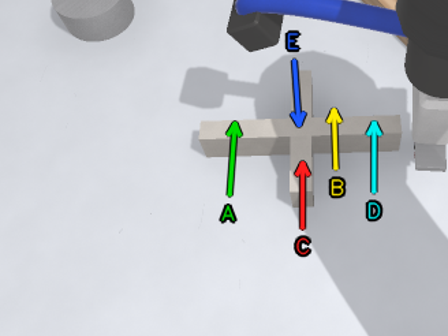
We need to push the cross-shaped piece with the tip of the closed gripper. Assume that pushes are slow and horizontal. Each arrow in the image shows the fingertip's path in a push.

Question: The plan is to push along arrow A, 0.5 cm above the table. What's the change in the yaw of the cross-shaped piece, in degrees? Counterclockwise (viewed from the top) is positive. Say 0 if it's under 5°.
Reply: -28
